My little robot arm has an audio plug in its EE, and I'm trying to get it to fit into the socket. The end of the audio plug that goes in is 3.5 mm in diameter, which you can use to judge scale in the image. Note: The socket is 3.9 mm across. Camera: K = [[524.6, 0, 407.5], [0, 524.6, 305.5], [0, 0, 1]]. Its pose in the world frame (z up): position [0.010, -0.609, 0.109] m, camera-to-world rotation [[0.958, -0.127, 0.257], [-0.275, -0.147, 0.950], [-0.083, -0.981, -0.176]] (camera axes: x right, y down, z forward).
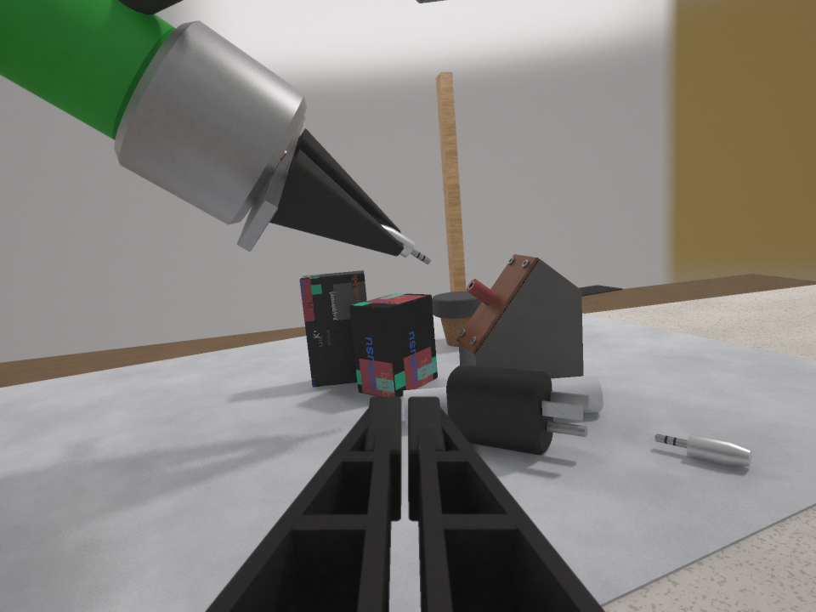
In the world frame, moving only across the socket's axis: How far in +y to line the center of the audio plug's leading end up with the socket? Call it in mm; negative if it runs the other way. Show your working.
Move down in the image ≈ -2.9 mm, along [-0.63, 0.13, -0.77]
Move away from the camera ≈ 1.5 mm, along [0.13, 0.99, 0.06]
y: -2.9 × 0.13 + 1.5 × 0.99 = 1.1 mm
Answer: 1.1
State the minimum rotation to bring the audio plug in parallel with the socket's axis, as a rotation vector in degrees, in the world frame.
[-5, 4, -6]
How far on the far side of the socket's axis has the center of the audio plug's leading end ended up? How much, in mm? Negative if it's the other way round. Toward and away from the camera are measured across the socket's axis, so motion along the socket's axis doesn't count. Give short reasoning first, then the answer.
Tip at [429, 262], socket at [471, 285]
Gap along the axis ≈ 28.3 mm
Pushed straight in, it lands at [468, 289]
Its miss has a component of 0.8 px towards the camera
Scale that way ≈ 0.57 px/mm
Offset = 0.8 / 0.57 = 1.4 mm
Answer: -1.4
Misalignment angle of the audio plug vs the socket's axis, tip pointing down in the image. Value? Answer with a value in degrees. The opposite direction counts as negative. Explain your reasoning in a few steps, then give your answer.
Tip at [429, 262]
10 mm back along its center line: [415, 253]
If it were straight, that would be at [415, 252]
The difference has a component of 0.9 px down in the image
At about 1.82 px/mm, that's 0.9 / 1.82 = 0.5 mm
Its tail end leans asin(0.5 / 10) = 3° that way, so its tip points up in the image
Answer: -3
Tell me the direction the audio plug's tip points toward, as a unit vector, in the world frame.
[0.81, 0.08, -0.58]
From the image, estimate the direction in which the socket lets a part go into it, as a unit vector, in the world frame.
[0.77, -0.06, -0.64]
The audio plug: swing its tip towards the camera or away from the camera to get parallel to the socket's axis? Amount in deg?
Towards, 9 deg
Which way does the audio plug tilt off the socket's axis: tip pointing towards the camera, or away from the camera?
Away
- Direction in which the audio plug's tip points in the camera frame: [0.80, 0.46, 0.39]
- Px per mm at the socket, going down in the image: 1.8
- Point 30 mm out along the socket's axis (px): [429, 255]
